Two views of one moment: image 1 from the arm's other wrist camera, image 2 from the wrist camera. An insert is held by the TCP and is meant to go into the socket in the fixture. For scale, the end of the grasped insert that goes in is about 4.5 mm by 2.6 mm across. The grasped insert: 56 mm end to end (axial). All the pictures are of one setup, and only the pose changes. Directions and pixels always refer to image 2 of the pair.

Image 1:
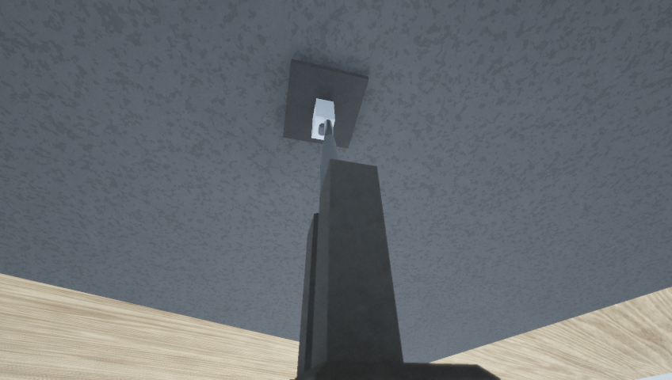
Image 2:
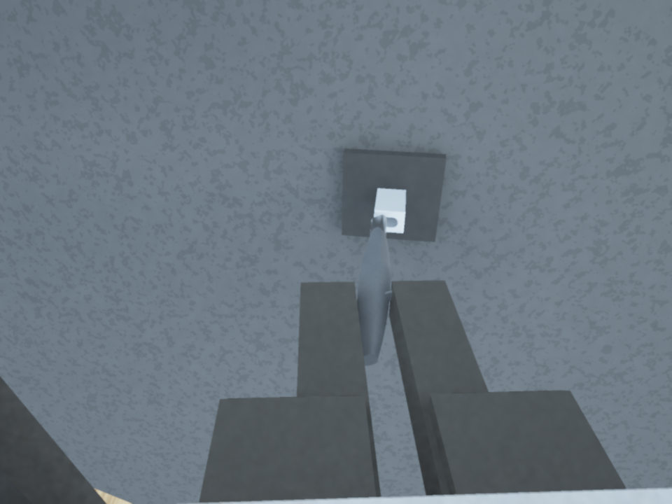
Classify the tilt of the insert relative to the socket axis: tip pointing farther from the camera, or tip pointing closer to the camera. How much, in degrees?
1° farther

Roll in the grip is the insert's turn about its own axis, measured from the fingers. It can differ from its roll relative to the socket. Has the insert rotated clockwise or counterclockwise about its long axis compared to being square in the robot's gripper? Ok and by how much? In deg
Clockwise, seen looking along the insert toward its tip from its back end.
28° counterclockwise

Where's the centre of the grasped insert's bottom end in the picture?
[379, 219]

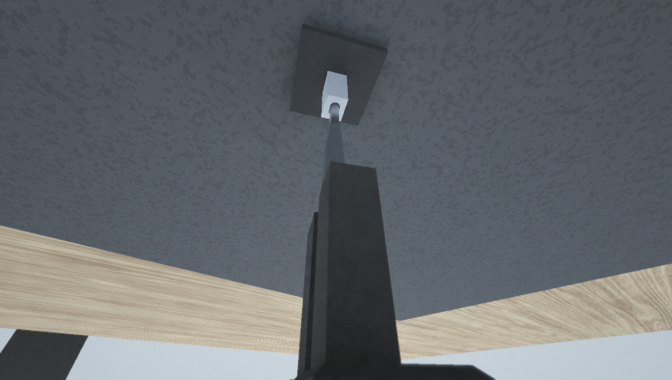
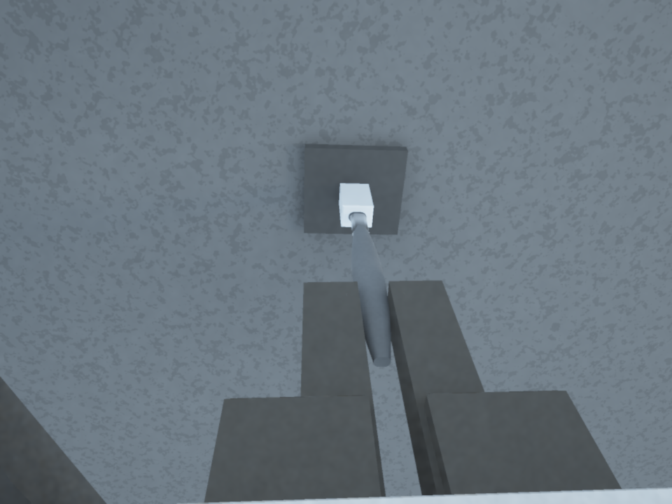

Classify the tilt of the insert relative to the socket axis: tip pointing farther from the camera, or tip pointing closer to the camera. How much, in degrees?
0°

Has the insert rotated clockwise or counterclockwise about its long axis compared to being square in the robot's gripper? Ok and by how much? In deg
2° clockwise

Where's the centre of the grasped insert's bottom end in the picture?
[358, 217]

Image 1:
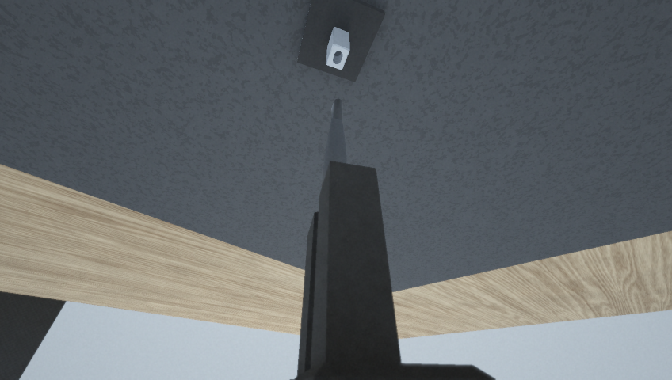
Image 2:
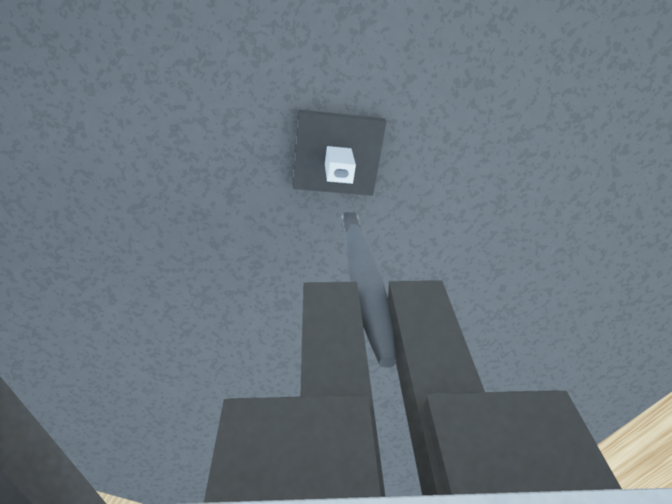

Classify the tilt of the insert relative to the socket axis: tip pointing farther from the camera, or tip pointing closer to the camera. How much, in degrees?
1° closer

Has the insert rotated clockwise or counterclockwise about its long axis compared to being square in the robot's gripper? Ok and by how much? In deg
8° clockwise

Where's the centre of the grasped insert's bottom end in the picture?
[349, 216]

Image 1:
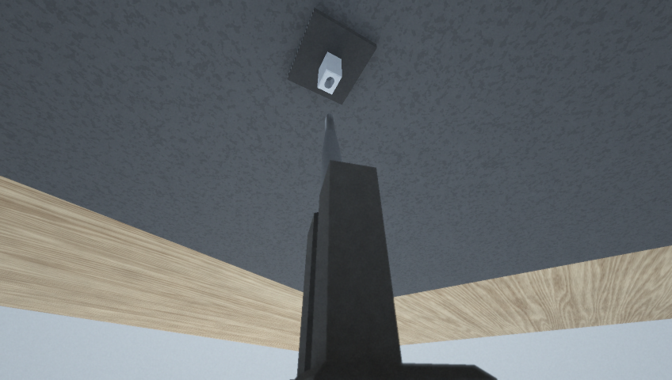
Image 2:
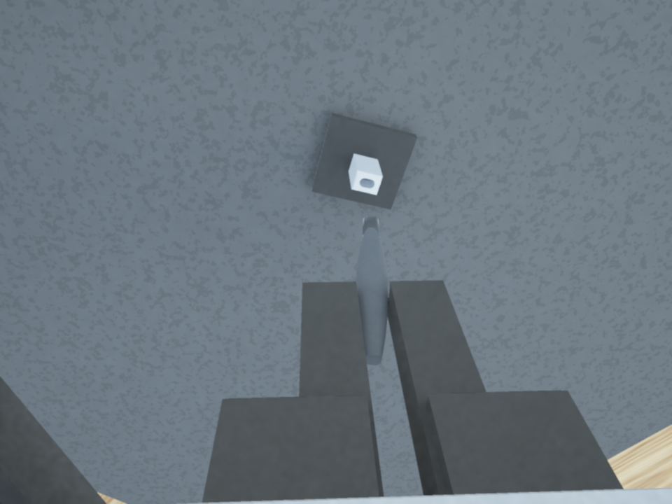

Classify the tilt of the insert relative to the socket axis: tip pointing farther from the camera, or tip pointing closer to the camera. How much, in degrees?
3° farther

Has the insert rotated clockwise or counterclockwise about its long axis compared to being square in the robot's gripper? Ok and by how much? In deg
3° clockwise

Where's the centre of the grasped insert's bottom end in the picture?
[370, 220]

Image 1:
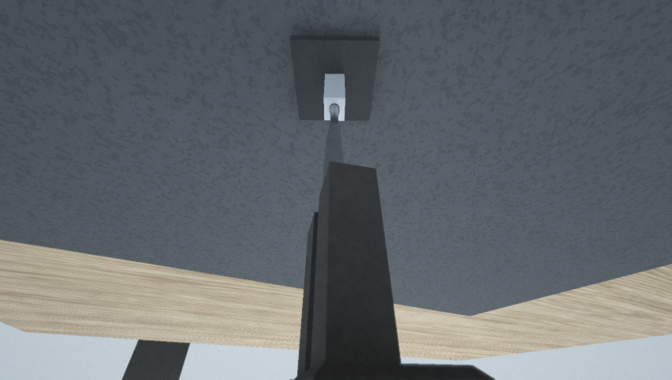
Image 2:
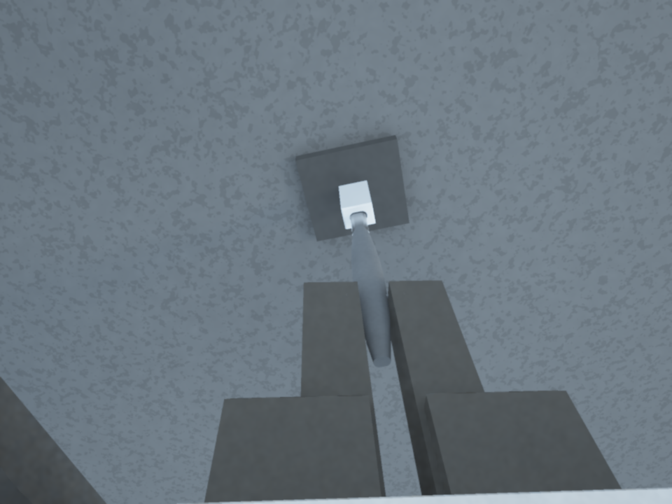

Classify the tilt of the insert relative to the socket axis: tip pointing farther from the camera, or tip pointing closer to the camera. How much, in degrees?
0°

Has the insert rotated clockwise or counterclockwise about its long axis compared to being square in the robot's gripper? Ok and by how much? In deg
12° counterclockwise

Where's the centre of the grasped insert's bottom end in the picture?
[358, 217]
